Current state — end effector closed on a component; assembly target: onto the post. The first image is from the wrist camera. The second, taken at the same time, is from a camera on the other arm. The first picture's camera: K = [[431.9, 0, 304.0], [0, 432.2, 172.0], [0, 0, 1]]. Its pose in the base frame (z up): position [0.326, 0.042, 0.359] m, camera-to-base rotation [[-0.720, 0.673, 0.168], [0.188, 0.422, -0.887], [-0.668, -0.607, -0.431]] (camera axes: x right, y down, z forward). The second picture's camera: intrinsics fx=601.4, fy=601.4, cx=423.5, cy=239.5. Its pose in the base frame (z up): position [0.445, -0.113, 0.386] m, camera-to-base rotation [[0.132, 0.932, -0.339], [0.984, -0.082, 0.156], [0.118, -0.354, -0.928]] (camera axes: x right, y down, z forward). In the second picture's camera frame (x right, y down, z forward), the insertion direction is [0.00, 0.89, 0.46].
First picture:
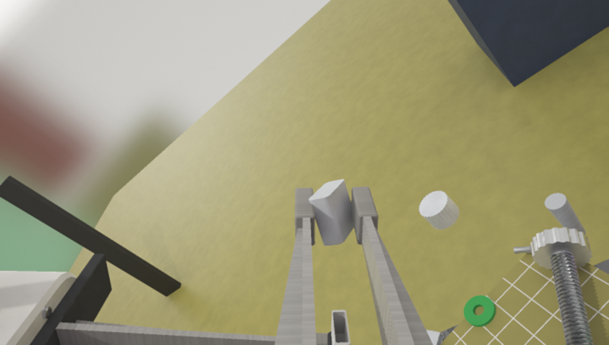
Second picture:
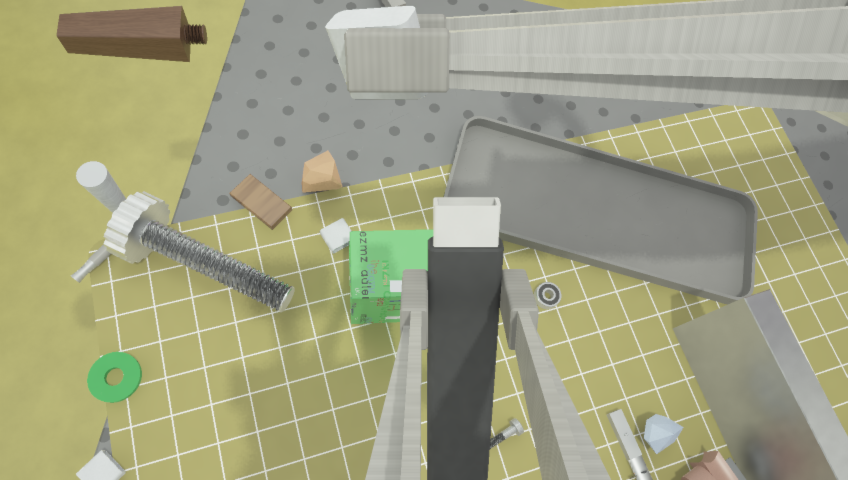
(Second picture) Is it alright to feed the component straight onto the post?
No. Tilt the component's tail end 13° right and 18° to the far side, pivoting on its leading end. Twist it 22° counterclockwise, as seen from its tail end. Shift the component 19.0 mm right and 1.1 mm to the near side. Then push it straight on.
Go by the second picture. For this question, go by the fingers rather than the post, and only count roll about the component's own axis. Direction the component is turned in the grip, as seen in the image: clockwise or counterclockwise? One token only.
clockwise
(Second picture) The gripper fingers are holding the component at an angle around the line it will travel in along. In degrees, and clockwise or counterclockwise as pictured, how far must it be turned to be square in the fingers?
24 degrees, counterclockwise
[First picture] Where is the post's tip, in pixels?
(340,326)
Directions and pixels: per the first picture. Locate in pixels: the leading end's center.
(341,233)
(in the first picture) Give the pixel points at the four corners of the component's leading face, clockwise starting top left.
(339,224), (358,221), (343,244), (322,246)
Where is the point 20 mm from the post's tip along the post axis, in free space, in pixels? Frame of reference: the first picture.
(341,284)
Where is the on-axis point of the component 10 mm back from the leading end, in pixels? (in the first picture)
(333,210)
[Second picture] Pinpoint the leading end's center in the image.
(392,89)
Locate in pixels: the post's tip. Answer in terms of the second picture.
(466,201)
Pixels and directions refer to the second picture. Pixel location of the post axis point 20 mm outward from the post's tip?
(469,127)
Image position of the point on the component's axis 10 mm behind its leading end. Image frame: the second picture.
(380,52)
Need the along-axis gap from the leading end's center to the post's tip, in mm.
29.1
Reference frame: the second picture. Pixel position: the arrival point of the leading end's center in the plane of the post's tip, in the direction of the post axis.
(394,199)
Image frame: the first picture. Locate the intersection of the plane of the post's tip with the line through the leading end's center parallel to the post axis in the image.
(339,292)
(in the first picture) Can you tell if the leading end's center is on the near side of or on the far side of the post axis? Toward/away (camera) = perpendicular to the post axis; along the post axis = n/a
Far side
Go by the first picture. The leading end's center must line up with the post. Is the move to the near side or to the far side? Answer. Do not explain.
Near side
